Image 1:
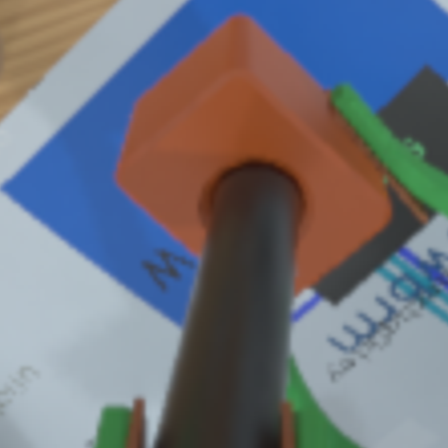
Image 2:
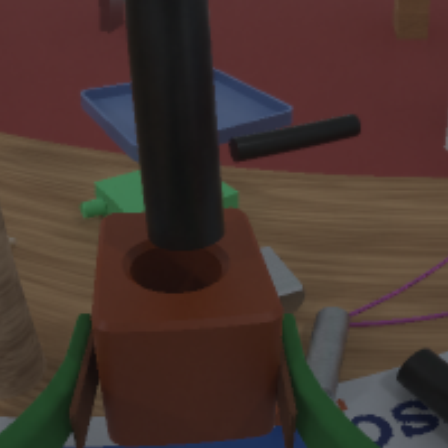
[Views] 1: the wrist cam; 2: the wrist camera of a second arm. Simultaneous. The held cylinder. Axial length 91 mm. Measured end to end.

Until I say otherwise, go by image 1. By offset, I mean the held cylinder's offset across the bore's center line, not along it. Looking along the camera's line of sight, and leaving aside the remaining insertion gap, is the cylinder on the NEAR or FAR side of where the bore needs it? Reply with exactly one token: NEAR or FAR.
NEAR
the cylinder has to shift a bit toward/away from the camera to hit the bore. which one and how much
away, 3.7 mm
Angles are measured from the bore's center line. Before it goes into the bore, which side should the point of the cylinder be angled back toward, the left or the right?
It should be angled back toward the left.
